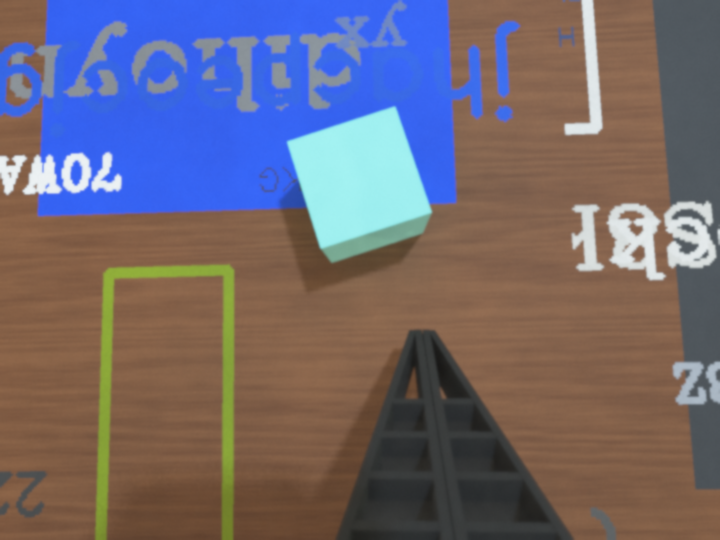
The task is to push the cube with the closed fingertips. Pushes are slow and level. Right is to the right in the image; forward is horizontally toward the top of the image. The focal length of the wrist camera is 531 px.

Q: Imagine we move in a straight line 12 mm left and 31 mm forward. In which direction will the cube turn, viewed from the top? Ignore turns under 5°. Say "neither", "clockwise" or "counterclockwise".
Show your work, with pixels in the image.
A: The push goes from (421, 346) to (374, 227).
In the image, it goes mostly up.
The center of mass is at (360, 191).
The push's line passes through the center of mass.
Pushing up, through the center of mass, slides it with almost no turn.
Answer: neither
